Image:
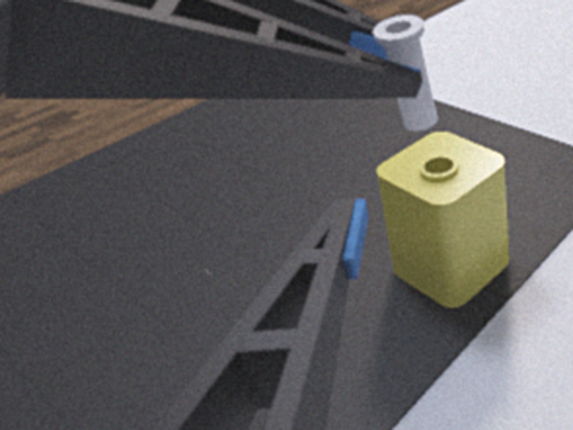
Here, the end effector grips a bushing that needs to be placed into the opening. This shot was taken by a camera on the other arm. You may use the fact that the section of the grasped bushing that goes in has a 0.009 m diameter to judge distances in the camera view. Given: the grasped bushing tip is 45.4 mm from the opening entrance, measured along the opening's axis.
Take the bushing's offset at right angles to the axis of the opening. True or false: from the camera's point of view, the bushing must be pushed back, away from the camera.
True
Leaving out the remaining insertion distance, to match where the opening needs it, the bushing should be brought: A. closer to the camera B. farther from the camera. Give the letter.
B
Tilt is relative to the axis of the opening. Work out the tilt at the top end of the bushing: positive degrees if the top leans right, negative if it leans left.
-5°
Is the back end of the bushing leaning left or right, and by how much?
Left, 5°
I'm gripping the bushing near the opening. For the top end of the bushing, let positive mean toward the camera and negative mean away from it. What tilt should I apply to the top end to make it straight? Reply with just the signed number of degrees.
-4
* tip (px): (420, 120)
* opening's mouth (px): (438, 165)
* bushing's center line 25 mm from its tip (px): (401, 38)
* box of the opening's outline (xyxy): [423, 156, 453, 174]
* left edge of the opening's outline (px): (423, 167)
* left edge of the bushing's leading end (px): (404, 124)
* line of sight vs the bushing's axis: 56 degrees
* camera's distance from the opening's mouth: 23.6 cm
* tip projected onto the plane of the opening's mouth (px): (436, 251)
